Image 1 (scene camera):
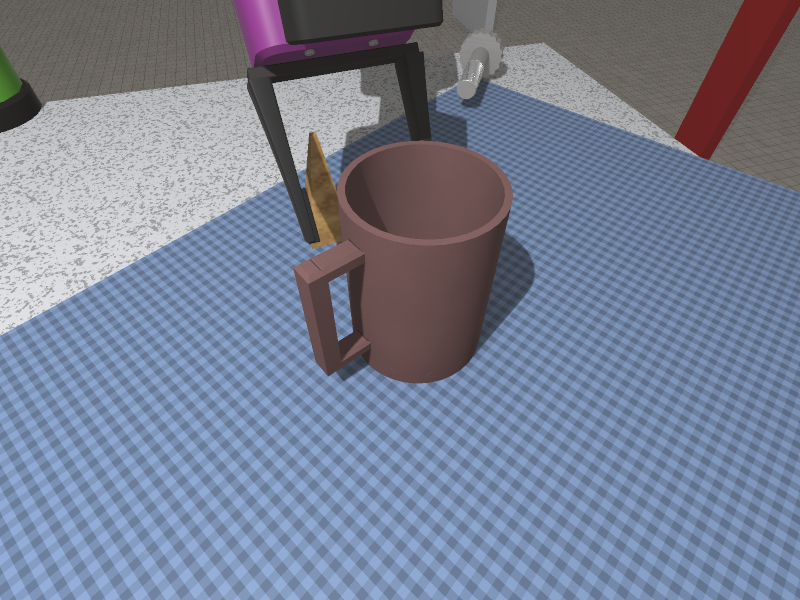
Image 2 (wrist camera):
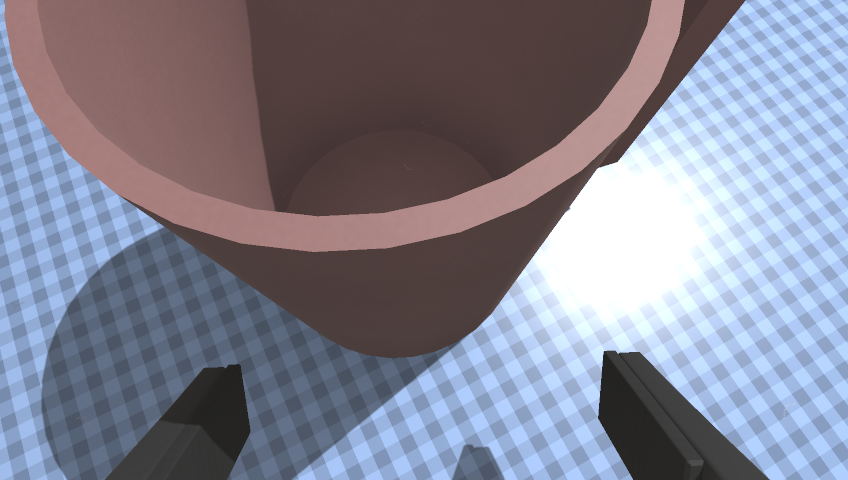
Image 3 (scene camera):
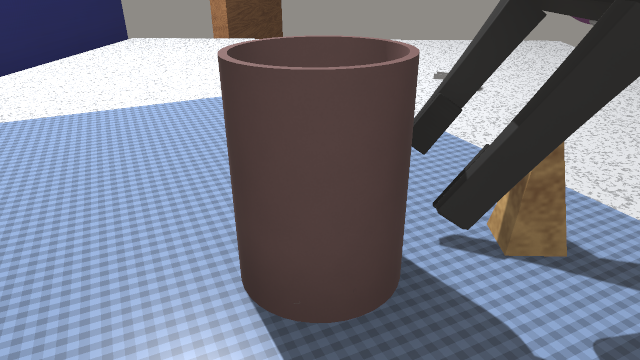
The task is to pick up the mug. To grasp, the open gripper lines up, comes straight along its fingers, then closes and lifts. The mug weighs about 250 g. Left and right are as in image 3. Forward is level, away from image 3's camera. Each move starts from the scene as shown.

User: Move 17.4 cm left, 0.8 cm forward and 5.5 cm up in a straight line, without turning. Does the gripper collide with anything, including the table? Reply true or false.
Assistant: true

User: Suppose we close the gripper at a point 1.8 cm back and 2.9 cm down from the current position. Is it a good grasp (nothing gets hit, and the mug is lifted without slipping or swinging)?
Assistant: No

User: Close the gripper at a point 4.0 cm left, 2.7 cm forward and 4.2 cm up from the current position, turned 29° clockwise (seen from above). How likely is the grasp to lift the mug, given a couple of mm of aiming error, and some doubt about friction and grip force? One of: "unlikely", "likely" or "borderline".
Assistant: likely

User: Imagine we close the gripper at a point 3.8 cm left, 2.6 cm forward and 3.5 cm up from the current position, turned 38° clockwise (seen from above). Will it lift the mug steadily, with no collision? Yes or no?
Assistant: Yes

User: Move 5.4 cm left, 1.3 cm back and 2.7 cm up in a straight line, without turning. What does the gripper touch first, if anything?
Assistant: The mug

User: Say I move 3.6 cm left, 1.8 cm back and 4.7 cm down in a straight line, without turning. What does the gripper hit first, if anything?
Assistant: The mug
